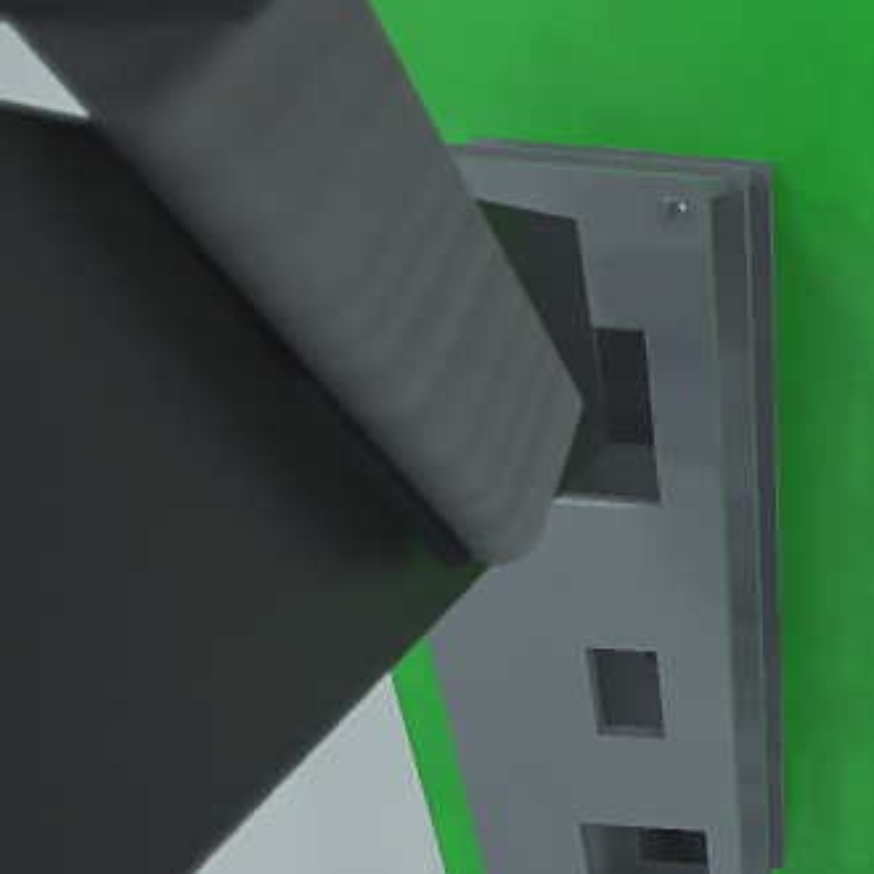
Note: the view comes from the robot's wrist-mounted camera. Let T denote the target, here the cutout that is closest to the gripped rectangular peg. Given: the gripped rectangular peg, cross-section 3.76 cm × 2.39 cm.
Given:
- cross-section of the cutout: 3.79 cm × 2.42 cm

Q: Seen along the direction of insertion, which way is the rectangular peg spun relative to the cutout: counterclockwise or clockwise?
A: It's spun counterclockwise.
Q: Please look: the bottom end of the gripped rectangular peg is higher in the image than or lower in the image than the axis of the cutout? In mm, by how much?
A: Higher, 22.5 mm
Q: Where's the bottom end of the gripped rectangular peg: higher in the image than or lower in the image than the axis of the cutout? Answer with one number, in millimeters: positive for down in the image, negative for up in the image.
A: -22.5
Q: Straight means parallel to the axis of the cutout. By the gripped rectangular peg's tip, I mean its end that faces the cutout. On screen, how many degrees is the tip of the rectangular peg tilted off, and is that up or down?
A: 9°, down
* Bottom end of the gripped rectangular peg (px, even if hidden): [520, 337]
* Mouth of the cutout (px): [592, 419]
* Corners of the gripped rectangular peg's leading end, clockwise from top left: [431, 228], [571, 227], [602, 436], [472, 442]
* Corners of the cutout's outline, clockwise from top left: [519, 323], [643, 333], [658, 507], [546, 498]
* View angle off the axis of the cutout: 30°
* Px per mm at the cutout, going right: 4.8
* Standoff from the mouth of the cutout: 22.4 mm
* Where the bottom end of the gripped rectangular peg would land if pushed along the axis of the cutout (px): [575, 309]
